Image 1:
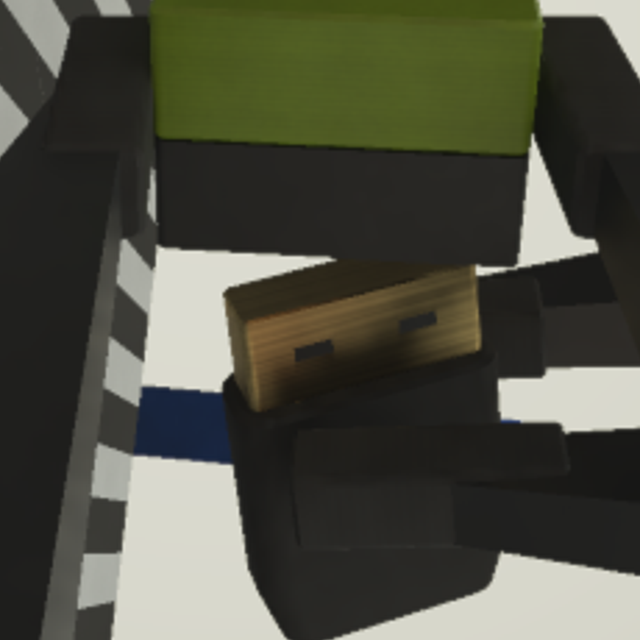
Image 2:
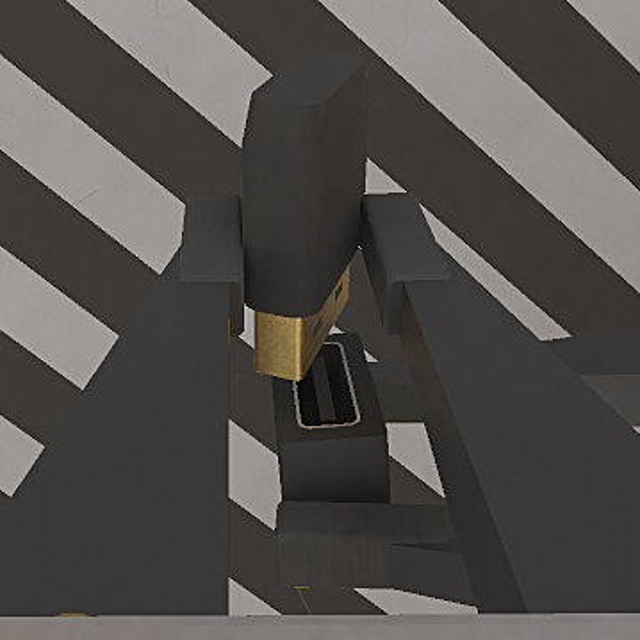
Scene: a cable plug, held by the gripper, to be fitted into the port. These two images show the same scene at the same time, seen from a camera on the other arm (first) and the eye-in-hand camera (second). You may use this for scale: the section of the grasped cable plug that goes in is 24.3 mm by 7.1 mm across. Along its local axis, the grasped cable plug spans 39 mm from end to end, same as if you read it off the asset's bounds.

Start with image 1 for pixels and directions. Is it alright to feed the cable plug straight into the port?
No. Tilt the cable plug's tail end 7° to the left and 5° further from the camera, pivoting on its tip. Turn it 22° anticlockwise, as seen from its tail end. Shift the cable plug 0.12 cm to the left and 0.21 cm nearer to the camera. Then guide it straight in.
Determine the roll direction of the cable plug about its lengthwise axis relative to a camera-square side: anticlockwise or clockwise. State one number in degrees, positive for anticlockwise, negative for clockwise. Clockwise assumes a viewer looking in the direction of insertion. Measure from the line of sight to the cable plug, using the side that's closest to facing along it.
-17
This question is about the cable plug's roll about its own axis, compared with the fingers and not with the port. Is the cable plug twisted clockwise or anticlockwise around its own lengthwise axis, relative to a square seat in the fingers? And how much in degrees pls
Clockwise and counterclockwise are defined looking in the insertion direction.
clockwise, 22°
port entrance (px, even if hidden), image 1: (338, 210)
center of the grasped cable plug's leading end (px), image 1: (348, 274)
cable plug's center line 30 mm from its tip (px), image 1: (375, 521)
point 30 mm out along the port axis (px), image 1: (330, 453)
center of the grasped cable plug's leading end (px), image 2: (303, 332)
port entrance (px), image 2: (321, 381)
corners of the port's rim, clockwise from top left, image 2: (291, 347), (338, 343), (358, 423), (301, 427)
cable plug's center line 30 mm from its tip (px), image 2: (309, 140)
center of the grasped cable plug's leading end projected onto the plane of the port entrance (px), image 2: (308, 386)
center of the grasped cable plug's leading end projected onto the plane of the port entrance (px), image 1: (351, 198)
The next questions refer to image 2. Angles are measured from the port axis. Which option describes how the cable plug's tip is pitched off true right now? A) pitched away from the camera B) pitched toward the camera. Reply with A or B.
A
